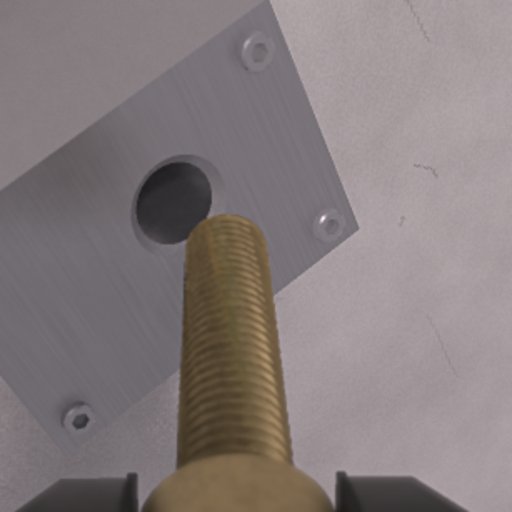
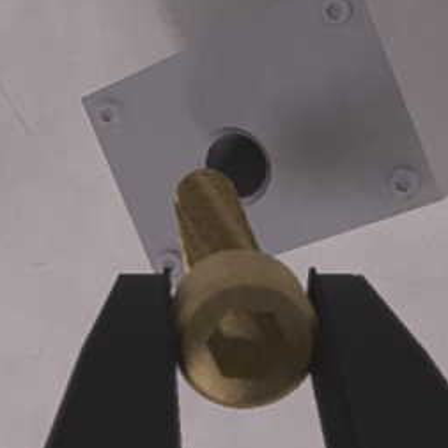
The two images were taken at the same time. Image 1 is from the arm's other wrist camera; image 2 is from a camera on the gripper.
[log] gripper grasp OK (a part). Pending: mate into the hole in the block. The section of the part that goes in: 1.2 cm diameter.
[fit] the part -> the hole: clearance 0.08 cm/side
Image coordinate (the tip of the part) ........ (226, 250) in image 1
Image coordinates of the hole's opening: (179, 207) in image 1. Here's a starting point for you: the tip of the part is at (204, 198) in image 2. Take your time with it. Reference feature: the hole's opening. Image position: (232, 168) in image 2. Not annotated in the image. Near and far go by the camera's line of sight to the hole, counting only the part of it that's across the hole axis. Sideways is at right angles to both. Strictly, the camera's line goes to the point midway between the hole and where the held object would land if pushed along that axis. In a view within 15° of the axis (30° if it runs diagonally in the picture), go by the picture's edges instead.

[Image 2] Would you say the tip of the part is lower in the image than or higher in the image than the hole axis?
Lower
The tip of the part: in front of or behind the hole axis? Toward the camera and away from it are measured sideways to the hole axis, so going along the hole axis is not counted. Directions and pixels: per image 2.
In front
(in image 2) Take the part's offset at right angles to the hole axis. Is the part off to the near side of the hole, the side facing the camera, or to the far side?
near
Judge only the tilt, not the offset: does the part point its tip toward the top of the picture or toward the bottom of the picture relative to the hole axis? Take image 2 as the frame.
Up
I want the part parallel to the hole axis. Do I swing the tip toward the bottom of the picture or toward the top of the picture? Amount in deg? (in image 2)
Down, 15 degrees
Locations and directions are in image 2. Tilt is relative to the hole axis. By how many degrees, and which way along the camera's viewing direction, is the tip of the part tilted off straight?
26° away from the camera
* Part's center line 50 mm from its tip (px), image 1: (234, 457)
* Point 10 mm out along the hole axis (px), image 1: (211, 229)
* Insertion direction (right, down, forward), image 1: [-0.52, -0.47, 0.72]
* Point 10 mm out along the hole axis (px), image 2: (211, 178)
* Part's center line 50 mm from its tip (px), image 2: (229, 284)
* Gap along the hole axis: 20.2 mm
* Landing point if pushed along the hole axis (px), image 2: (247, 175)
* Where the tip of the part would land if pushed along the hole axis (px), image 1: (160, 204)
